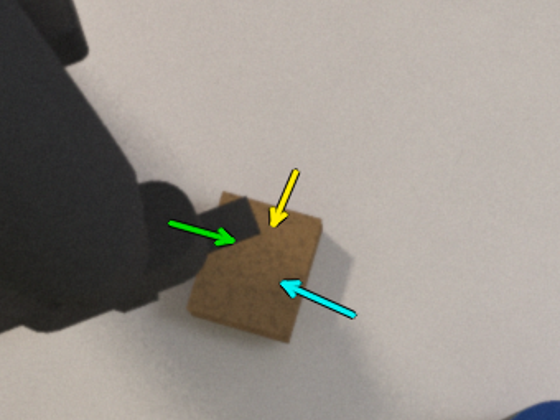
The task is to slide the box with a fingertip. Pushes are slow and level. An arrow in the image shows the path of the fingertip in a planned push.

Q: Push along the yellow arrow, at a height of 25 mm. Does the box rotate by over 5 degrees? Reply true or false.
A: false

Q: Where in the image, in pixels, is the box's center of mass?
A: [256, 268]

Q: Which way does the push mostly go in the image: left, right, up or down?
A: down
